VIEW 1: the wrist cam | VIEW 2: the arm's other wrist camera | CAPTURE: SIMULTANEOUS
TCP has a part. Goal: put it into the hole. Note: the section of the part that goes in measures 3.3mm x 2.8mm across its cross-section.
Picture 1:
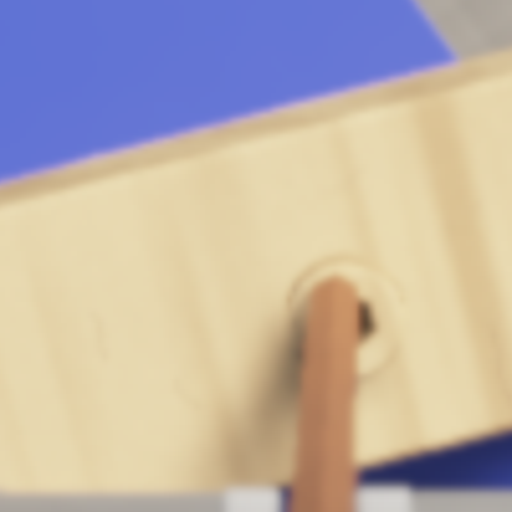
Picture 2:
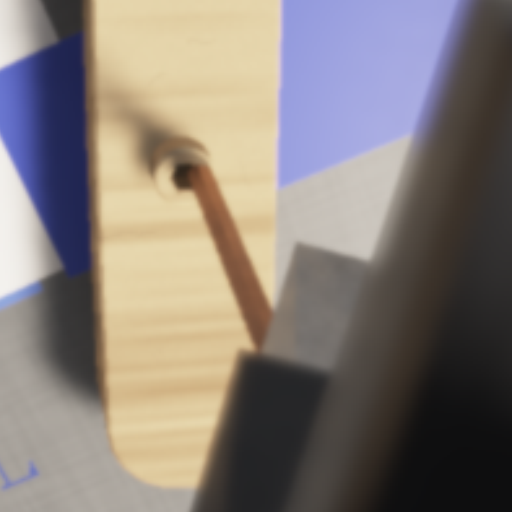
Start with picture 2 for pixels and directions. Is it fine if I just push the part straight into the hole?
Not yet. Roll the part 14.7 degrees counterclockwise, as seen from its tail end. Move the part 1.8 mm left. Then push it straight in.
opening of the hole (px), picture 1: (346,324)
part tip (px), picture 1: (334,297)
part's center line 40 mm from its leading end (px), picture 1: (325,468)
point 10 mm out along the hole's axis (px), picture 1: (348,360)
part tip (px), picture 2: (200,175)
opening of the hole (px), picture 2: (184,177)
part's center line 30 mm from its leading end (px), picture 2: (246,288)
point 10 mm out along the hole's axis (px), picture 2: (197,212)
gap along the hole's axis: 0.2 mm
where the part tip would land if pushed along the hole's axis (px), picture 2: (200,175)
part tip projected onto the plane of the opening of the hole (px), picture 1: (334,297)

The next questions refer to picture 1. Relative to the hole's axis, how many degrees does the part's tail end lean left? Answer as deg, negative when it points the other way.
+1.0
